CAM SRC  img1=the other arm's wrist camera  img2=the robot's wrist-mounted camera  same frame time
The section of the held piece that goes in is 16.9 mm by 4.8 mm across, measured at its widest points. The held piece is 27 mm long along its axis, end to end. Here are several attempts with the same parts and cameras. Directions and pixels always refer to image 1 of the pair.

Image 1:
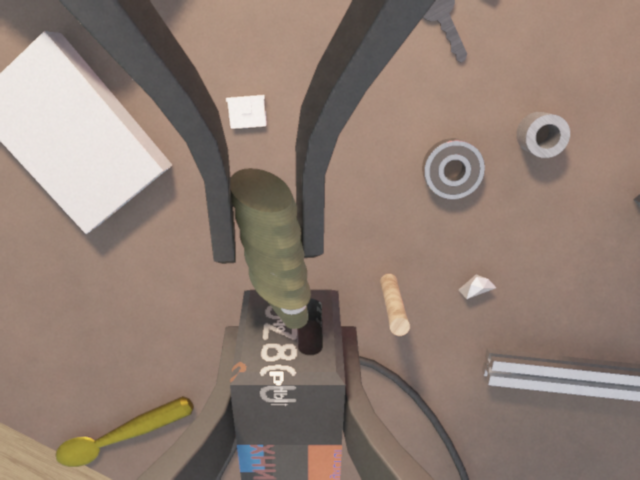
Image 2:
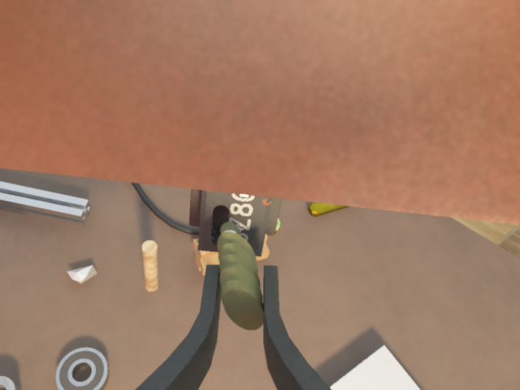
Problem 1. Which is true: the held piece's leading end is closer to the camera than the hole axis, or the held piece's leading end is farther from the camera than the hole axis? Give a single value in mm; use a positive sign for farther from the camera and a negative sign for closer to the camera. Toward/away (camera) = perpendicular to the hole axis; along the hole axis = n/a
+0.8
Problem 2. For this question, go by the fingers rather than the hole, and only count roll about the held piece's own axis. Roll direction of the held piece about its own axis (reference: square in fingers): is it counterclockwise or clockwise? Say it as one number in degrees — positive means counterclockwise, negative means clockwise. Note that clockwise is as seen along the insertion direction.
+21
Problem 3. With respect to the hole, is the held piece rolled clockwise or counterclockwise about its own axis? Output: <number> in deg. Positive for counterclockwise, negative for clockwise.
+28
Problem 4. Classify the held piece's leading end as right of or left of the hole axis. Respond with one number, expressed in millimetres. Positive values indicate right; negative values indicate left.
-5.5
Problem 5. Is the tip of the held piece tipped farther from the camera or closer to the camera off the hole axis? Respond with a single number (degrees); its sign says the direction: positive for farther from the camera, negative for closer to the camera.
0
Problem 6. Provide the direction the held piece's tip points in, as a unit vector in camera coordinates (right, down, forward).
[0.13, 0.81, 0.57]

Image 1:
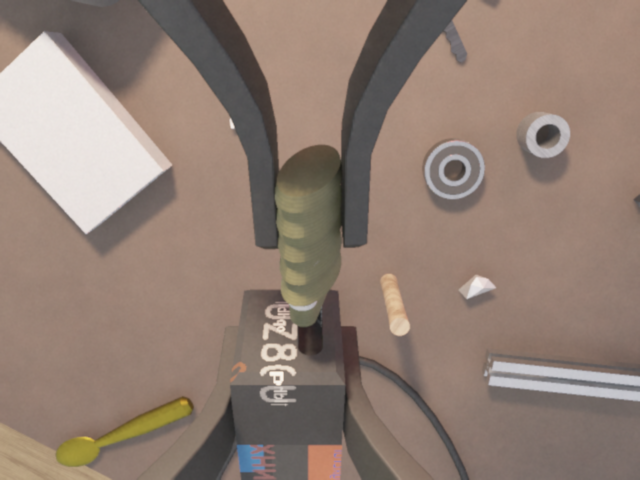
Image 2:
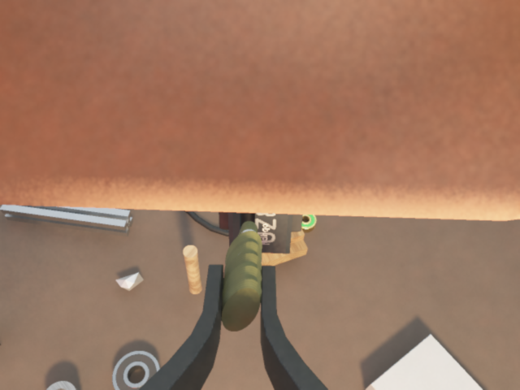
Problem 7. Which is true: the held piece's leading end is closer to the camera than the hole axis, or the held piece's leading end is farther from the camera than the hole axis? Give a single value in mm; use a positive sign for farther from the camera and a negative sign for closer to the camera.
-5.0
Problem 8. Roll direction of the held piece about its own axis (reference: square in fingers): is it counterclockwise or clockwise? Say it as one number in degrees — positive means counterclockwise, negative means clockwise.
-17
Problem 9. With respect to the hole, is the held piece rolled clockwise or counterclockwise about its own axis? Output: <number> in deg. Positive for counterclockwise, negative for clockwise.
-17
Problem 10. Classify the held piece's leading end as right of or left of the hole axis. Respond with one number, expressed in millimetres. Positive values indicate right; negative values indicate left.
+0.5
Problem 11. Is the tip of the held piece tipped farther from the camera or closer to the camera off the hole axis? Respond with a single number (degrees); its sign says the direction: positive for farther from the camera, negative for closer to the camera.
0
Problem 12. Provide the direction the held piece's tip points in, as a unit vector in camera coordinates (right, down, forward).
[0.02, 0.82, 0.57]

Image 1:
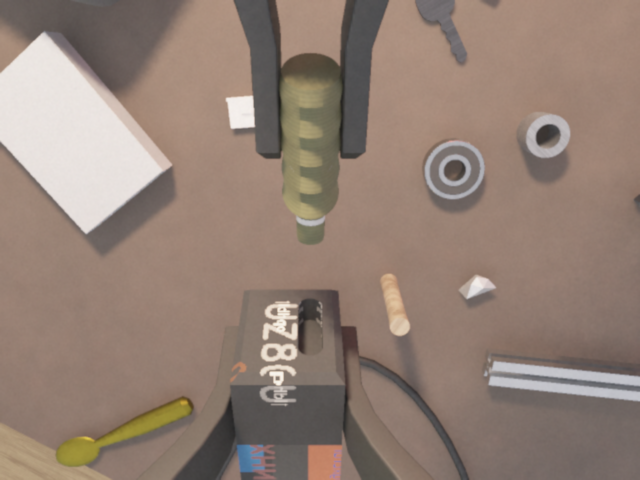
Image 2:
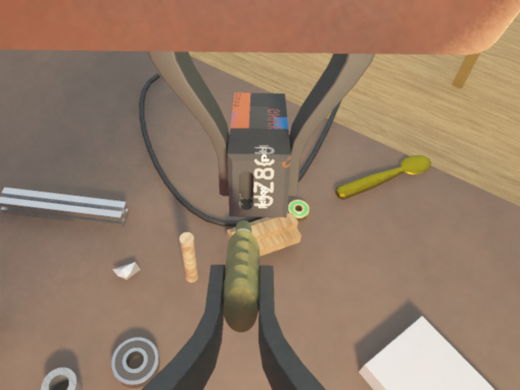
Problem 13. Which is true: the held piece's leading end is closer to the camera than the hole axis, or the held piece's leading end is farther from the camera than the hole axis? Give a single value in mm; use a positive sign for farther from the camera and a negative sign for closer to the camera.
0.0
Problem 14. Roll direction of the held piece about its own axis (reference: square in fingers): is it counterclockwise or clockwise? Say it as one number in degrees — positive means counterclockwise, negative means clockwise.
0
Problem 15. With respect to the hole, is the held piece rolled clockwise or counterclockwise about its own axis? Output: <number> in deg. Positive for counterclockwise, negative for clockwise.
0
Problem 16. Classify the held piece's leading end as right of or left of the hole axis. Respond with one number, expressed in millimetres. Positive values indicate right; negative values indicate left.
0.0
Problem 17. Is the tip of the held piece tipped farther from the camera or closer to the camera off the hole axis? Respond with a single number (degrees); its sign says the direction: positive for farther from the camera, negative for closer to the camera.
0
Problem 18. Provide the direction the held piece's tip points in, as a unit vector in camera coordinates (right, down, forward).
[0.00, 0.83, 0.56]

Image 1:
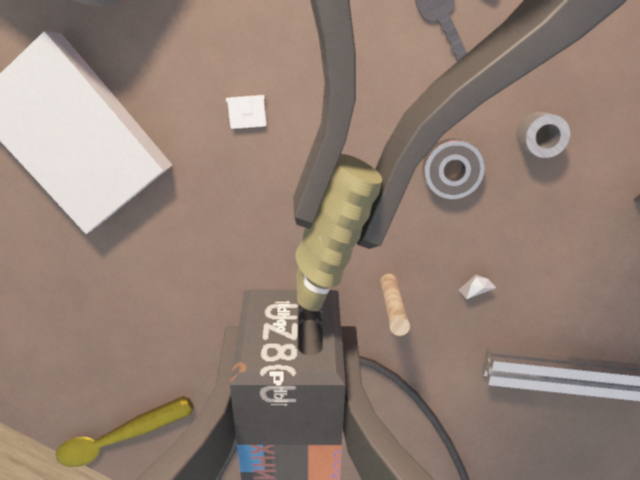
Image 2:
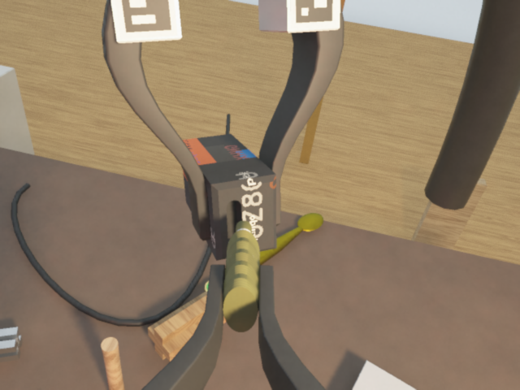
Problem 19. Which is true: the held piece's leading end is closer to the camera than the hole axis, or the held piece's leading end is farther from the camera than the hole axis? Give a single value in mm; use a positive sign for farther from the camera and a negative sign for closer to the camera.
+2.0
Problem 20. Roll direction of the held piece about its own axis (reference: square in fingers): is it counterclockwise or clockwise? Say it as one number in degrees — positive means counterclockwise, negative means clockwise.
0
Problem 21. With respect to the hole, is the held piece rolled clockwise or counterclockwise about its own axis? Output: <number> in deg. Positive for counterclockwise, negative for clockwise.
0
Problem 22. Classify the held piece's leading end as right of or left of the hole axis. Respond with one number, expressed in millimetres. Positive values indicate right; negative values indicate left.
-0.5
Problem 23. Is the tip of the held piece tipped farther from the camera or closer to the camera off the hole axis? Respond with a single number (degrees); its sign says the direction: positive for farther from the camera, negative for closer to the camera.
-13
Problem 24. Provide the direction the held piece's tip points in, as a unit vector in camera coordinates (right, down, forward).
[-0.35, 0.88, 0.34]

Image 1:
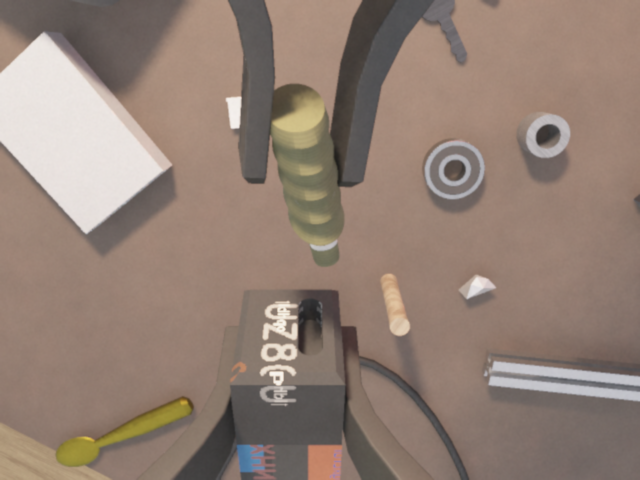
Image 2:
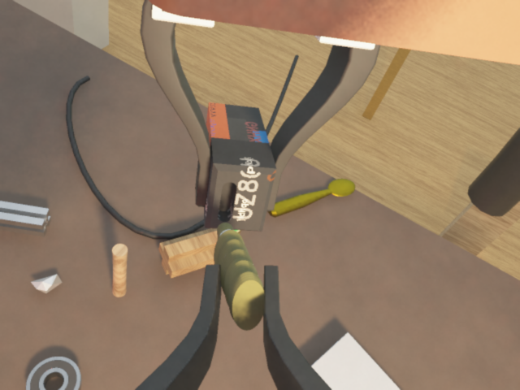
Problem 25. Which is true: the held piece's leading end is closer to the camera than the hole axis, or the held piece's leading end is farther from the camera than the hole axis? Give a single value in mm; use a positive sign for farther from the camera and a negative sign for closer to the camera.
+0.8
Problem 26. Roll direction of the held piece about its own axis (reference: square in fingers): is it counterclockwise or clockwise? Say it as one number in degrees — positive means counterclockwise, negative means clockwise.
+1
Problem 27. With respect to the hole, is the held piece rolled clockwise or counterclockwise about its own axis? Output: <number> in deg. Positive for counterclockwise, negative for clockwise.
+9
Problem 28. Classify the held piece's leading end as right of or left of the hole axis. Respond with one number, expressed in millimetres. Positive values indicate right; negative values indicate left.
+2.0
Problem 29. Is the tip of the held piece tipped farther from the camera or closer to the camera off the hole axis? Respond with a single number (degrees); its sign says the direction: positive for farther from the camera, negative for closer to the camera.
+4
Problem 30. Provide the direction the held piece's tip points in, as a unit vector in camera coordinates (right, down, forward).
[0.17, 0.77, 0.61]
